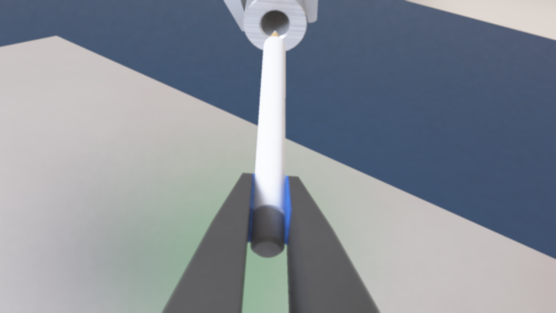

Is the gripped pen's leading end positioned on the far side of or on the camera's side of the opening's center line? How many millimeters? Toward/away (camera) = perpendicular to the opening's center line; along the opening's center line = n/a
camera's side, 0.4 mm
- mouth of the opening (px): [275, 24]
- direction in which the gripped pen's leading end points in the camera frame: [0.01, -0.68, 0.74]
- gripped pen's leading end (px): [275, 31]
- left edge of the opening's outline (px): [260, 24]
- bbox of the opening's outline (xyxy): [260, 11, 289, 38]

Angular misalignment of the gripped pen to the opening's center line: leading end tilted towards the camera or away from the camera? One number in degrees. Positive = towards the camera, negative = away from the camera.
0.0

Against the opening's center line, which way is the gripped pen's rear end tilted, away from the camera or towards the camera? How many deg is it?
0.0°
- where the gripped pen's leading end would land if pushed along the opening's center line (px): [275, 23]
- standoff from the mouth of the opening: 6.5 mm
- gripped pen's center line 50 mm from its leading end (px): [272, 105]
